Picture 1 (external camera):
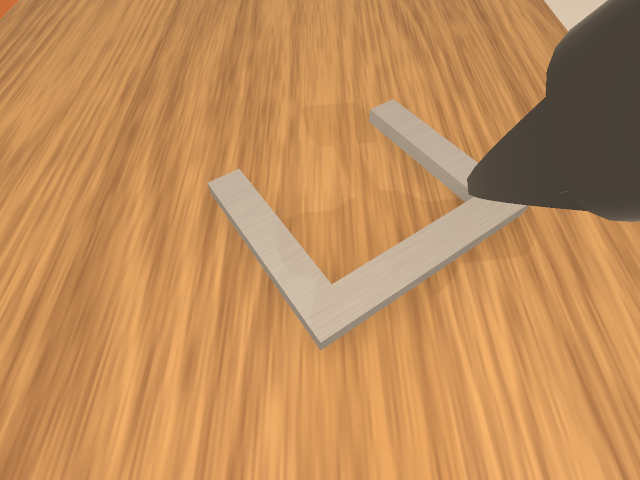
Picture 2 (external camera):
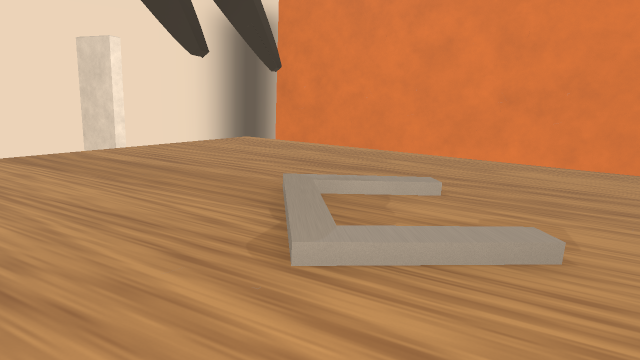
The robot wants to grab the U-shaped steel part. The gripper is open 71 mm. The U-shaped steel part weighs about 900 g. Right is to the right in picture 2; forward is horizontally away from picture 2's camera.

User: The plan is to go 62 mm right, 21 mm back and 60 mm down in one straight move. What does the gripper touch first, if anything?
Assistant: Nothing
